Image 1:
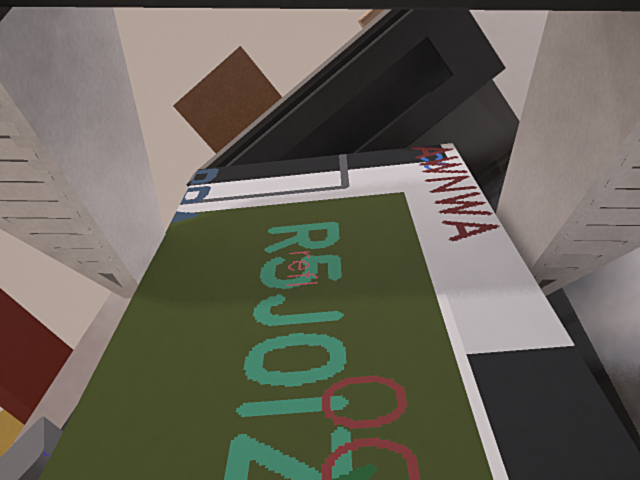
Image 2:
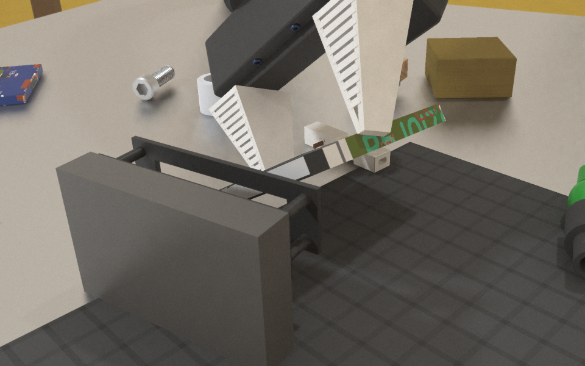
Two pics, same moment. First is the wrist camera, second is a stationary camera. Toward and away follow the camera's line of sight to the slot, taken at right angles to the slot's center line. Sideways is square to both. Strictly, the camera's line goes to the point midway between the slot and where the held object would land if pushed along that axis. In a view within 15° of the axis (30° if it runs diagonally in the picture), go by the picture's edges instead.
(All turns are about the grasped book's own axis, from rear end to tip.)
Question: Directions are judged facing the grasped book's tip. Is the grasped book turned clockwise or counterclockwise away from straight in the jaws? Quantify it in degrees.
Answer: Clockwise, 7 deg
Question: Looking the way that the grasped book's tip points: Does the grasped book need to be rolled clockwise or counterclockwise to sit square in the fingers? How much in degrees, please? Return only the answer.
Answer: Clockwise, 7 deg
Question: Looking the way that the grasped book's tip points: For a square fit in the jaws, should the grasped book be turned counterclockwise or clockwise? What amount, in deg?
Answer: Clockwise, 7 deg
